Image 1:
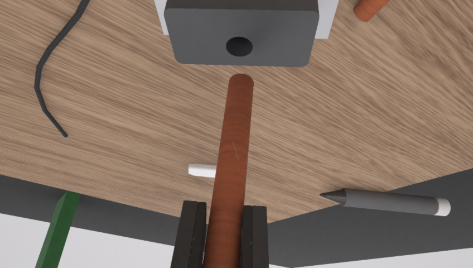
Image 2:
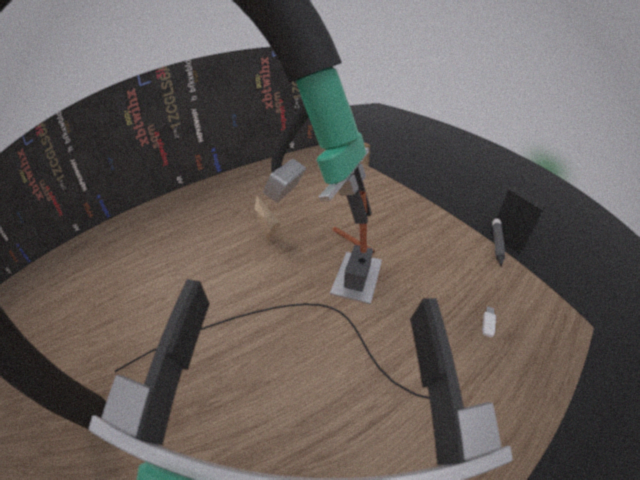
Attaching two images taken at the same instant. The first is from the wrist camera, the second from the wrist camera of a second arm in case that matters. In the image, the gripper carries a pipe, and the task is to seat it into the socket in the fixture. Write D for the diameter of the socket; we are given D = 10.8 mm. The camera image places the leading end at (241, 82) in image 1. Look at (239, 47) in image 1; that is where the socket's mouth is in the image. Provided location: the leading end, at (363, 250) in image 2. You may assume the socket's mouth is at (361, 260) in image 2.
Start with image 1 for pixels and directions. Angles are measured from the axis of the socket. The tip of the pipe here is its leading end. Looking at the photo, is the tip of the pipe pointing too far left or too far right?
It's pointing too far right.
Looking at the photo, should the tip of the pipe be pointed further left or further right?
It should be pointed further left.
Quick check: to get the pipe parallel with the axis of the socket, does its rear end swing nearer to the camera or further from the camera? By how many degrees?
Further, 6°
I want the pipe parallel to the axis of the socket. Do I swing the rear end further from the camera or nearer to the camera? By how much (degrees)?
Further, 6°
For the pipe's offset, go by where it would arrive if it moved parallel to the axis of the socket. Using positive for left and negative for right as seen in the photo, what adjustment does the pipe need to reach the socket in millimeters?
+2 mm
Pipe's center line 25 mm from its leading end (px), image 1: (235, 137)
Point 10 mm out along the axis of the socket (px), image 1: (237, 66)
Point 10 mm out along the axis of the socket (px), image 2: (362, 255)
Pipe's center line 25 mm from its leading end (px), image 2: (363, 235)
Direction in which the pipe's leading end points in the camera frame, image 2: [0.13, 0.75, 0.65]
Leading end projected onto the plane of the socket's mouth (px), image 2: (362, 259)
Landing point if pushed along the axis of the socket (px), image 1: (243, 47)
